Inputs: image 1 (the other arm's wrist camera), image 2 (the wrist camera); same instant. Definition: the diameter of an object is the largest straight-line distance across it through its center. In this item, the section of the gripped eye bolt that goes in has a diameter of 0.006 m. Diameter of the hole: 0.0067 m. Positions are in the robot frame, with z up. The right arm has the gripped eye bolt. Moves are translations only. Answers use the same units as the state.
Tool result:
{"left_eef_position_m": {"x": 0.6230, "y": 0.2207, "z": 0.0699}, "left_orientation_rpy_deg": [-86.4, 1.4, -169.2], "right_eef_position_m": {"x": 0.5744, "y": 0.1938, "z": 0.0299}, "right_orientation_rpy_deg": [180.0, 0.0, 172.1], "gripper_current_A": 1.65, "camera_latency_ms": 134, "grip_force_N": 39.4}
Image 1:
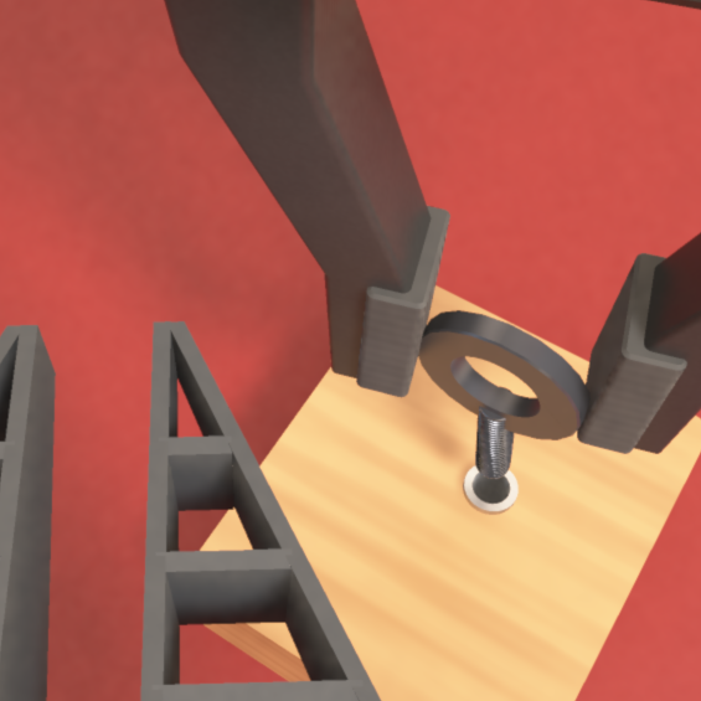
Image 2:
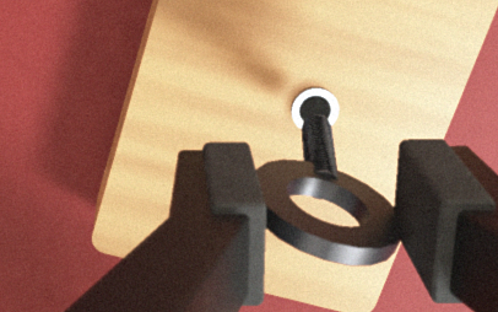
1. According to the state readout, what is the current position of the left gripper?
{"x": 0.6230, "y": 0.2207, "z": 0.0699}
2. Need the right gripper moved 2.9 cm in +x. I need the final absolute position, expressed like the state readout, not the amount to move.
{"x": 0.6034, "y": 0.1938, "z": 0.0299}
